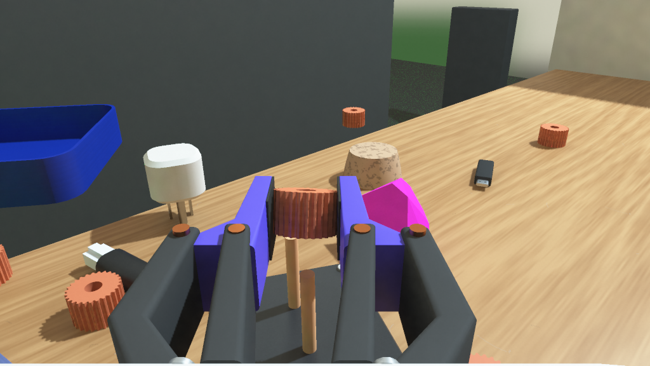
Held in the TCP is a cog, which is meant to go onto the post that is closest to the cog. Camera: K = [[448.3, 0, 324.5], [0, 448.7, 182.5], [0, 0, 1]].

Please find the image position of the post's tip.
(307,273)
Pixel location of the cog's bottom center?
(304,233)
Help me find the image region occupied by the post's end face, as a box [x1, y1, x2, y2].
[299, 269, 314, 278]
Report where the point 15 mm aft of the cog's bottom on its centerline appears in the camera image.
(306,190)
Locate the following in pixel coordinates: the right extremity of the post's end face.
(314,273)
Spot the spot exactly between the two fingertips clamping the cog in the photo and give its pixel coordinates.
(306,204)
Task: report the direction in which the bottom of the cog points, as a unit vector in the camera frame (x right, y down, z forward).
[-0.04, 1.00, 0.06]
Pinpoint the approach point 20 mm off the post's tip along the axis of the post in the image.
(305,226)
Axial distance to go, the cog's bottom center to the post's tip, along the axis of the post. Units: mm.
15.7 mm
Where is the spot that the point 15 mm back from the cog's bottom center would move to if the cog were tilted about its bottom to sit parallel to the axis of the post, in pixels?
(303,195)
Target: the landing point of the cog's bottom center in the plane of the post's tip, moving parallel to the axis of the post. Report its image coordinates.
(305,269)
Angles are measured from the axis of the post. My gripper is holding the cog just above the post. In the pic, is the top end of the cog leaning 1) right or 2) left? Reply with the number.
1
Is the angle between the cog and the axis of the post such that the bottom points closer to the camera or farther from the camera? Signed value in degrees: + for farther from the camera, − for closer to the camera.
-21
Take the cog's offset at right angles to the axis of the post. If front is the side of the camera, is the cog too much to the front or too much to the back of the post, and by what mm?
Too much to the back, 2.4 mm.
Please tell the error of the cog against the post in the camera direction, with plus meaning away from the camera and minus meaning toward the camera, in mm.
+2.4 mm
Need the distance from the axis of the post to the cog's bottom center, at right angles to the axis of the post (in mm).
2.5 mm
